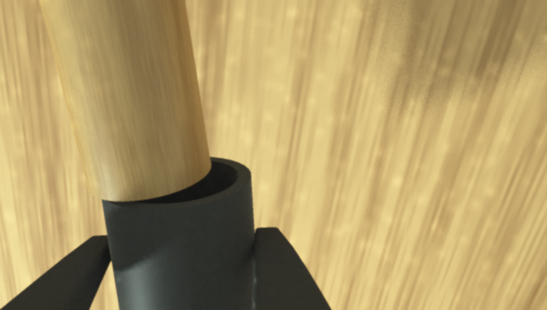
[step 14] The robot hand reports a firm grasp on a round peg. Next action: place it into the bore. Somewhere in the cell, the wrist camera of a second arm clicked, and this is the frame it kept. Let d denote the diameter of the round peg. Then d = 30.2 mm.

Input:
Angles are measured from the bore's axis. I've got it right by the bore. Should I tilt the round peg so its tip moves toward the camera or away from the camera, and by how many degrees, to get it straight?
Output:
Tip toward the camera, 2.1°
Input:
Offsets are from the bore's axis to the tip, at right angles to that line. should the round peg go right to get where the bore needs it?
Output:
yes
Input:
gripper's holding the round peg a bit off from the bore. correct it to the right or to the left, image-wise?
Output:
to the right
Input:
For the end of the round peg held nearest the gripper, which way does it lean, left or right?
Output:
left
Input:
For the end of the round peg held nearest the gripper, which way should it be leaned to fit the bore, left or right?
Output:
right
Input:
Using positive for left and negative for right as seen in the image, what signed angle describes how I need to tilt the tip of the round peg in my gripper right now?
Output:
3.9°
